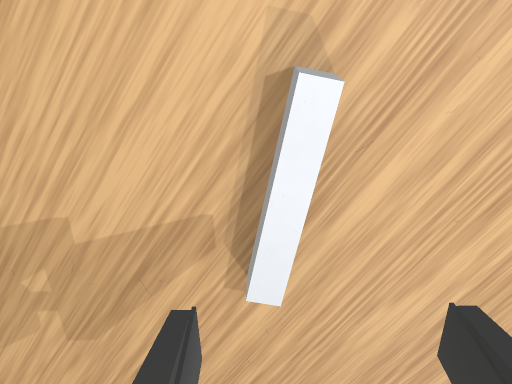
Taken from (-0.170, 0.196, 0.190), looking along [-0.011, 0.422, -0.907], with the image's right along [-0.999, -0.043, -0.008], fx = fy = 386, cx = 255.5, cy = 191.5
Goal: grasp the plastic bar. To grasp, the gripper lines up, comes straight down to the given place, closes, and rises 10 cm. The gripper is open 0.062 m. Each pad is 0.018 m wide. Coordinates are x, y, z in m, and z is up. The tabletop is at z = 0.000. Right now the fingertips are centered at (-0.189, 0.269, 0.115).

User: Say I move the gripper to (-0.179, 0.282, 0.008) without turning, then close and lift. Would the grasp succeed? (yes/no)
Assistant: yes

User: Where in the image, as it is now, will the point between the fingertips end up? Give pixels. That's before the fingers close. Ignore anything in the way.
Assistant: (269, 194)

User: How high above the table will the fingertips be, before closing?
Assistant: 0.008 m

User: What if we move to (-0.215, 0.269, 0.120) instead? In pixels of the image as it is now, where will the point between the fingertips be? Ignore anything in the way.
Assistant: (428, 349)

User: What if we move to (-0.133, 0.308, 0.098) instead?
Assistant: (134, 372)
